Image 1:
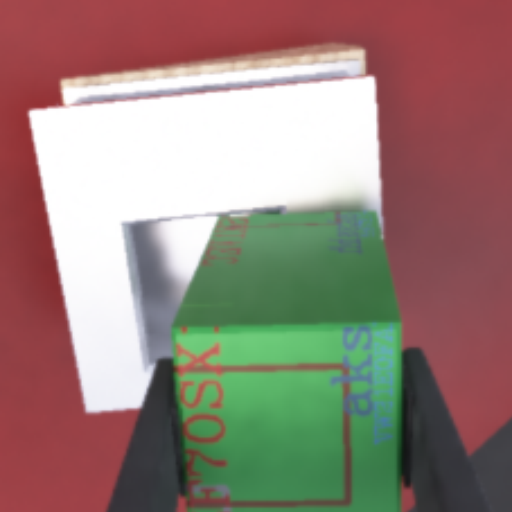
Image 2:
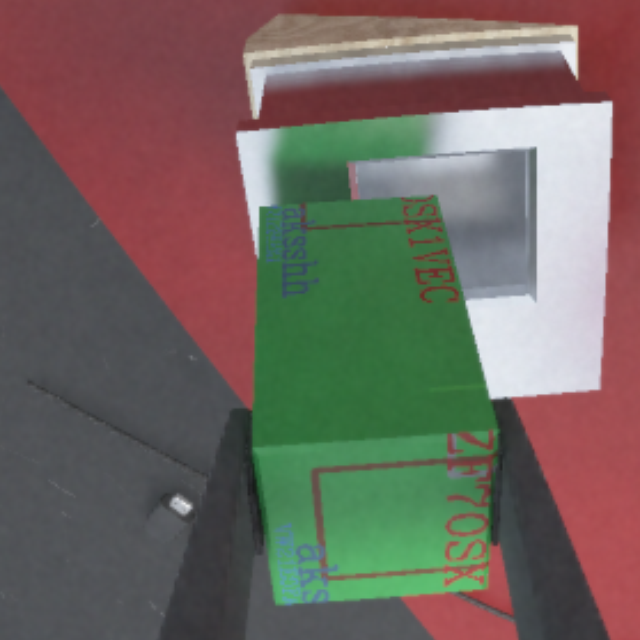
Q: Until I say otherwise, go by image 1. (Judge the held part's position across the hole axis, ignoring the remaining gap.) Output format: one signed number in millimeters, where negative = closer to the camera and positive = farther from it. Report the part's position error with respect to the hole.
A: -5

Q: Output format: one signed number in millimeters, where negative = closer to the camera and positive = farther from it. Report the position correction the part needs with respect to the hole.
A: 5

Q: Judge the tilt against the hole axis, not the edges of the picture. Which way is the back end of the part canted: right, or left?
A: It's canted left.

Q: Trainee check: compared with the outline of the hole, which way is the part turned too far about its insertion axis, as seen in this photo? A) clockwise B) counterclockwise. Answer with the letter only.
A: A

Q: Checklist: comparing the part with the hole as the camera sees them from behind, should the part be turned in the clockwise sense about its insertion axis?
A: No

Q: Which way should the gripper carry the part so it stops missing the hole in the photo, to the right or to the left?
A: It should carry it to the left.

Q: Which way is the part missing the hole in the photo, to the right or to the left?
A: It's missing it to the right.
